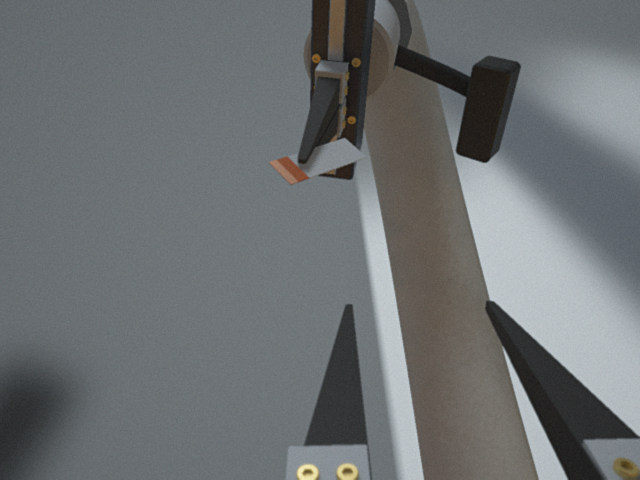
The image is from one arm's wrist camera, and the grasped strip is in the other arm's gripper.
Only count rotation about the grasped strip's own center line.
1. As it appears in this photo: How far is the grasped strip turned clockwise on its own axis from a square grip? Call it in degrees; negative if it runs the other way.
12
